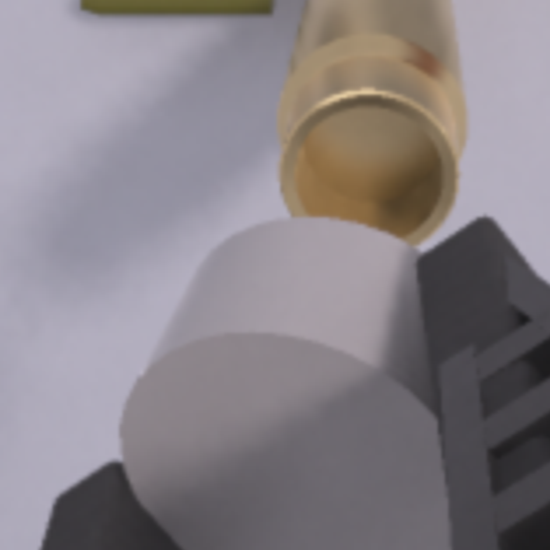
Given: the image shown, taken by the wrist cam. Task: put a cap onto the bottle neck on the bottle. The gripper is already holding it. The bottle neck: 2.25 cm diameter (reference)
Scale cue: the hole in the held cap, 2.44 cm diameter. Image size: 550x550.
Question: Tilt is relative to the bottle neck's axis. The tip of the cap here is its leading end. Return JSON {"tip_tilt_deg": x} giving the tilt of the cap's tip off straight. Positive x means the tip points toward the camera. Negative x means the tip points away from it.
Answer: {"tip_tilt_deg": 11.7}

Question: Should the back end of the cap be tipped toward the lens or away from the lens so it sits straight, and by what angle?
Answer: Toward the lens, 11.7°

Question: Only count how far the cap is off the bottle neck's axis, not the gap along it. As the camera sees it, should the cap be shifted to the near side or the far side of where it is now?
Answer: the far side

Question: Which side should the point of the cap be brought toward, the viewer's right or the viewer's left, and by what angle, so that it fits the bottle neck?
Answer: The viewer's left, 10.2°

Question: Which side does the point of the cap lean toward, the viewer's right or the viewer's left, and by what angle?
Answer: The viewer's right, 10.2°

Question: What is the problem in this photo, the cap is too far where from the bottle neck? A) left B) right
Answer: A
